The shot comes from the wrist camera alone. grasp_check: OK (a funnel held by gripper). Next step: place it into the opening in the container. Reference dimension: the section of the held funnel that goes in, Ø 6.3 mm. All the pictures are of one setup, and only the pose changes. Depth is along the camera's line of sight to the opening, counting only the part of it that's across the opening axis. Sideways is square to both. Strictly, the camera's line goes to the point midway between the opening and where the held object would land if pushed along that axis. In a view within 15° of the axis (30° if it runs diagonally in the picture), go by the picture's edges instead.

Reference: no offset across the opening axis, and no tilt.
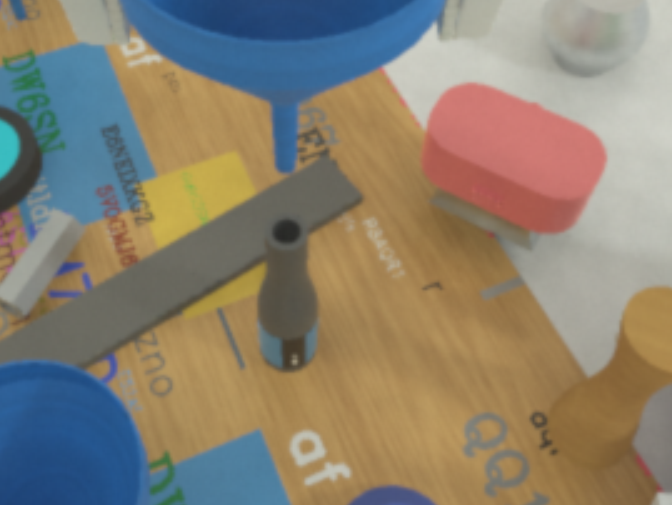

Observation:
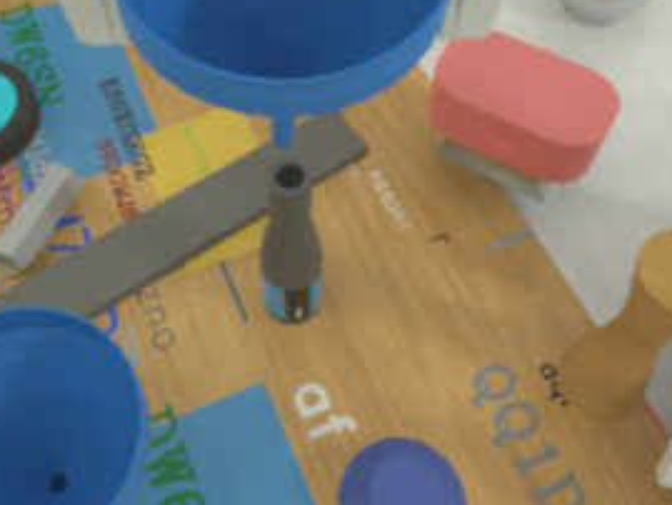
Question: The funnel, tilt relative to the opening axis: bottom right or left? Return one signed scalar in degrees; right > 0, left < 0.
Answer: -1
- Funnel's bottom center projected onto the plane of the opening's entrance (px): x=284, y=177

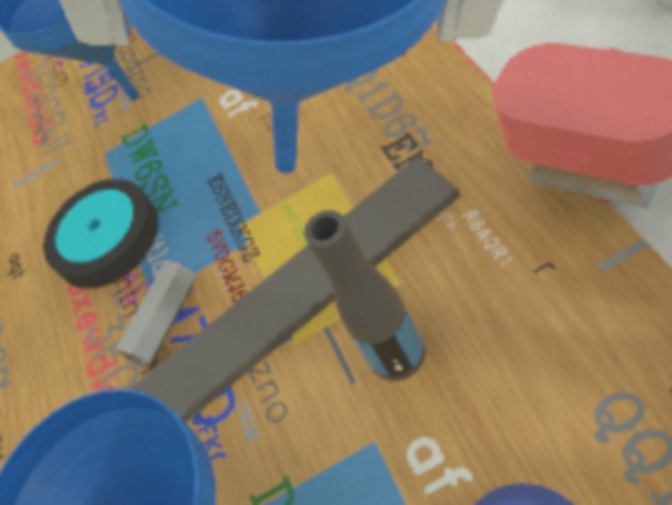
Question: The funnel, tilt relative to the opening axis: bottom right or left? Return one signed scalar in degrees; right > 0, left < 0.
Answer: -17
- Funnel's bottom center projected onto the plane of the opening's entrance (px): x=324, y=232

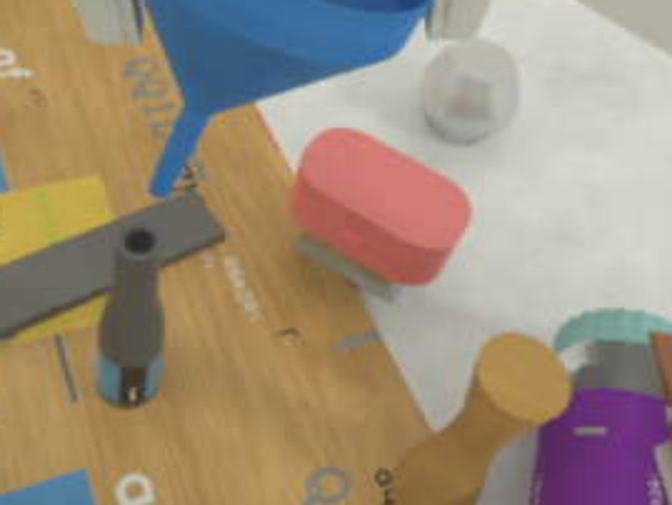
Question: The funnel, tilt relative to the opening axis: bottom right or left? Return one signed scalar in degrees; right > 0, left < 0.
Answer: -15
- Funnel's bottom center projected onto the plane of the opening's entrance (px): x=152, y=252

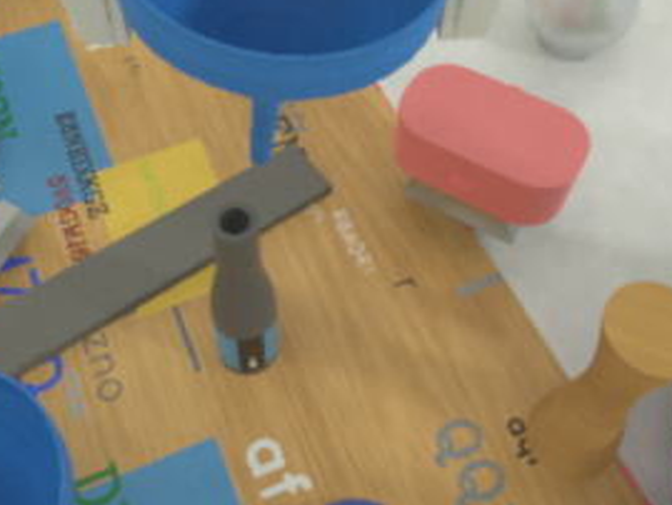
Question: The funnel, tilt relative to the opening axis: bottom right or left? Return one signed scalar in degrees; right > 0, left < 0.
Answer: -5
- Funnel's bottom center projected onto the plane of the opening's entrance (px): x=261, y=183

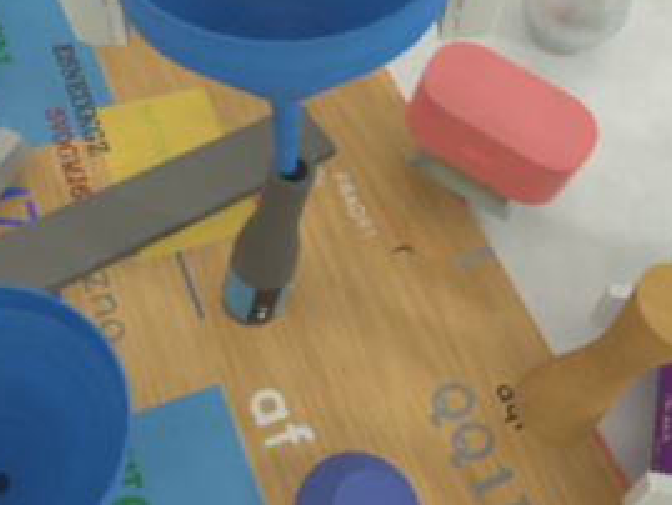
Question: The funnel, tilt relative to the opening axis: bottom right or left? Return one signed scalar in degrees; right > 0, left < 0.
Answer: 10
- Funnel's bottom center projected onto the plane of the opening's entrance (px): x=283, y=173

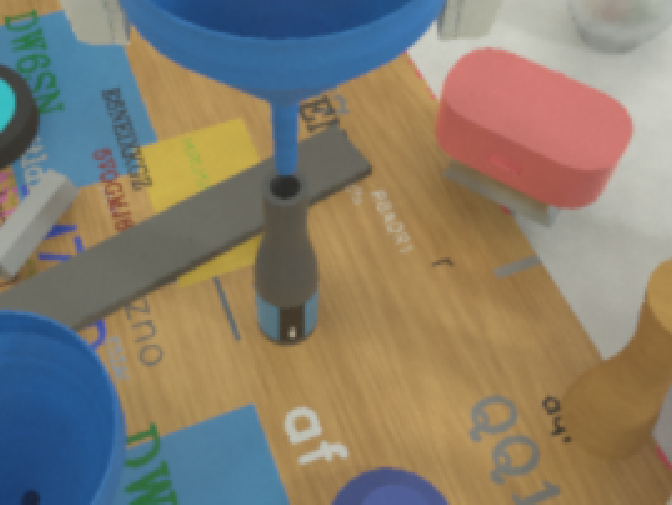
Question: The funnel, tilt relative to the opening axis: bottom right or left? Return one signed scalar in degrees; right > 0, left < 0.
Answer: 0
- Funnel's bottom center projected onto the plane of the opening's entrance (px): x=285, y=191

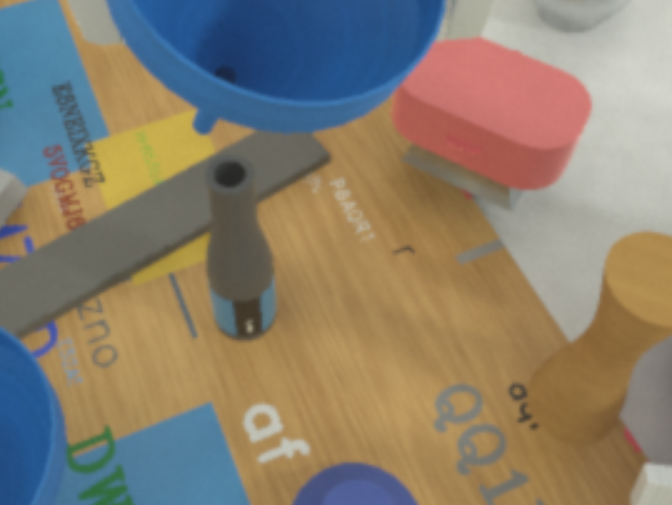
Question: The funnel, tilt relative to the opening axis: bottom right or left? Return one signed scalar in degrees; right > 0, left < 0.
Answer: -15
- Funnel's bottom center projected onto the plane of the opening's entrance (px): x=204, y=138
